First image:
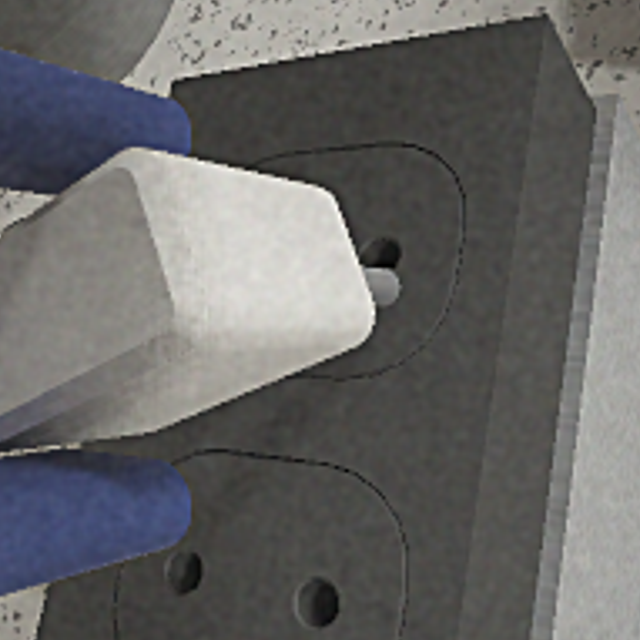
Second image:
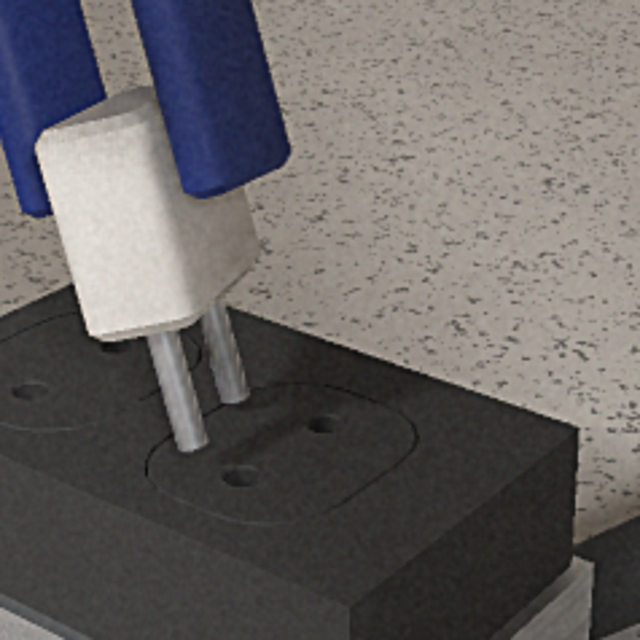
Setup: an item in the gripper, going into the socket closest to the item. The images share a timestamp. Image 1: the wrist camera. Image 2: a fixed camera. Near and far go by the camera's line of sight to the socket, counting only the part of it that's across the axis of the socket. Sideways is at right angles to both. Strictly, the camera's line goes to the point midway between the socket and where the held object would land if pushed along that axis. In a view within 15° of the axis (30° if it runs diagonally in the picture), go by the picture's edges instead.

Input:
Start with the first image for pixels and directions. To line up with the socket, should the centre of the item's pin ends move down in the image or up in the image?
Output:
Up

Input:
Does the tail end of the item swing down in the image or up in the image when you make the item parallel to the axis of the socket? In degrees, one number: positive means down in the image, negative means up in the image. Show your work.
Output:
Tip at (317, 318)
30 mm back along its center line: (165, 317)
If it were straight, that would be at (177, 219)
The difference has a component of 83.5 px down in the image
At about 10.07 px/mm, that's 83.5 / 10.07 = 8.3 mm
Its tail end leans asin(8.3 / 30) = 16° that way, so its tip points up in the image
Answer: -16

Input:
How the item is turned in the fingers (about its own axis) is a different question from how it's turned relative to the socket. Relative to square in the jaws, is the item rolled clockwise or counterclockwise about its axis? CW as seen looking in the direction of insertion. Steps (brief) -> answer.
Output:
Across its tip, its midline runs from (311, 302) to (323, 334)
Square in the fingers, that would run from (317, 301) to (317, 335)
So it's rolled about 22° counterclockwise
Answer: Counterclockwise

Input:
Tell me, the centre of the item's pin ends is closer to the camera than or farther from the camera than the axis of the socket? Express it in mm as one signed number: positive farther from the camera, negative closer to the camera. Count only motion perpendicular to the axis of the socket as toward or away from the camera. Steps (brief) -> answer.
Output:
The first image: tip at (317, 318), socket at (311, 258)
The second image: tip at (216, 424), socket at (284, 448)
Let g be the gap along the axis, d the offset away from the first image's camera, and s the offset downward in the first image
s ≈ 5.5 mm
In the first image it looks -5.2 mm out along the axis: 0.6 g + 0.8 d - 0.03 s = -5.2
In the second image it looks 3.7 mm out along the axis: 0.87 g + 0.17 d + 0.47 s = 3.7
Solving: g = 2.9 mm, d = -8.5 mm
Answer: -8.5

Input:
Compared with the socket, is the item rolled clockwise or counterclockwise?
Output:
Counterclockwise

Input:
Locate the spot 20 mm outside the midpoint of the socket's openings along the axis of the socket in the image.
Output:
(229, 193)

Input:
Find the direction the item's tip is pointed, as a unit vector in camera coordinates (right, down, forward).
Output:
[0.64, 0.00, 0.77]

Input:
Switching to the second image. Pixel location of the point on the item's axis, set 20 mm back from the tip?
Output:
(180, 294)

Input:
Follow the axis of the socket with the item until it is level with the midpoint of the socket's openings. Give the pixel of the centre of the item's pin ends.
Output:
(216, 441)

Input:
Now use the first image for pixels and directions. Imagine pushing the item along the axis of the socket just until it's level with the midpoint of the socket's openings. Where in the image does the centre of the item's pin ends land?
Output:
(328, 325)
